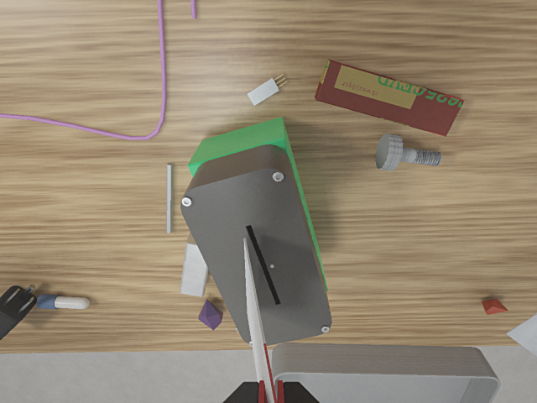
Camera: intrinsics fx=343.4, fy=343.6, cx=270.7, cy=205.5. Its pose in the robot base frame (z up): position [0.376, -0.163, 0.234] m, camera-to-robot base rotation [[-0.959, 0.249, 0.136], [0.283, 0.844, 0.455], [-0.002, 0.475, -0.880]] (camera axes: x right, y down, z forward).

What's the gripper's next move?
Swing the held plastic card's back end 11° to the left and 3° nearer to the camera, pivoting on its tip. Turn it 16° anticlockwise, as seen from its back end. Shift the held plastic card 9.2 mm to the right and 3.1 mm nearer to the camera. Then slide it straight in.
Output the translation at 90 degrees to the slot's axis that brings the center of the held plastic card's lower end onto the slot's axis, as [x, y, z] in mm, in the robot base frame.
[-9.7, 0.4, 0.0]
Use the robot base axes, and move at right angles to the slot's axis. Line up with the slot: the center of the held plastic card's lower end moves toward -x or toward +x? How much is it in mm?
9.7 mm -x
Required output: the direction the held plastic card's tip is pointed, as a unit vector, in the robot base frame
[0.15, -0.11, -0.98]
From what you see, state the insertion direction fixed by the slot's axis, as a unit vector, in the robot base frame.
[0.00, 0.00, -1.00]
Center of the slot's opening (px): (264, 267)
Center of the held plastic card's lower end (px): (246, 278)
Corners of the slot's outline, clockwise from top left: (245, 226), (250, 225), (280, 303), (276, 304)
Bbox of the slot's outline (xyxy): [245, 225, 280, 304]
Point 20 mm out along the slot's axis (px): (263, 293)
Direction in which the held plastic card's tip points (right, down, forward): [-0.18, -0.52, 0.84]
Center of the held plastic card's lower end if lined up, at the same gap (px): (264, 274)
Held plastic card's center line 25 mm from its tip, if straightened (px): (243, 313)
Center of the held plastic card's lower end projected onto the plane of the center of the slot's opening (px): (247, 271)
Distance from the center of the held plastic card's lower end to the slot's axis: 9.7 mm
